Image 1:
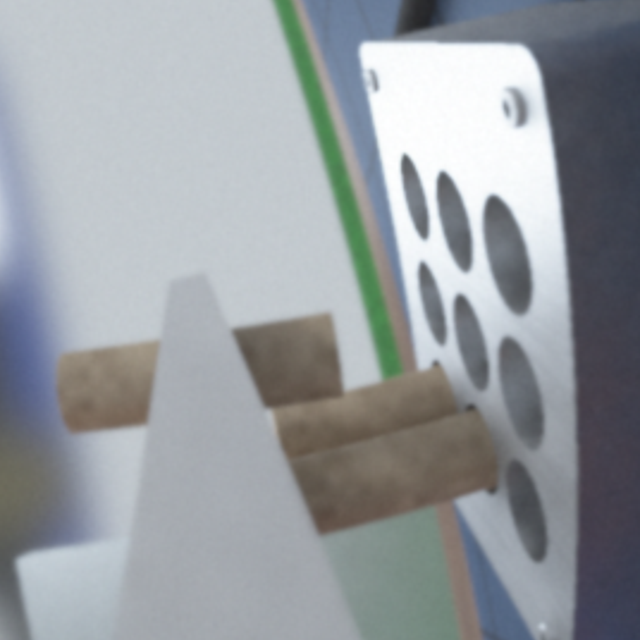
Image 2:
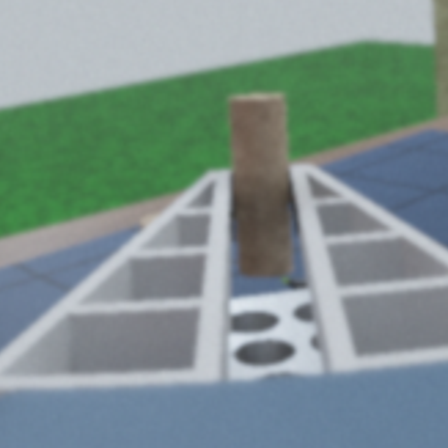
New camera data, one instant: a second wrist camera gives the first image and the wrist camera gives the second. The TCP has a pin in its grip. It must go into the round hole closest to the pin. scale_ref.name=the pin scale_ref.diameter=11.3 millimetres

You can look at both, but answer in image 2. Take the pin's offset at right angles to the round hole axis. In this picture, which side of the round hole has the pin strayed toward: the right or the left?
It has strayed toward the right.
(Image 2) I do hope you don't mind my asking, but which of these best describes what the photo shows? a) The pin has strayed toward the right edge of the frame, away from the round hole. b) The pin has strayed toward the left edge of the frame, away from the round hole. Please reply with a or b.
a
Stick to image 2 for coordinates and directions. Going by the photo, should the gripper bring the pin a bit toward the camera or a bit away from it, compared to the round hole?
A bit toward the camera, 3 mm.
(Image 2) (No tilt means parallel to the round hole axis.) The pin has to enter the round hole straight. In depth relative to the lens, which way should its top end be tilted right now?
Toward the lens
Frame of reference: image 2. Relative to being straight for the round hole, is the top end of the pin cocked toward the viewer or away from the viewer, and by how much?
Away from the viewer, 6°
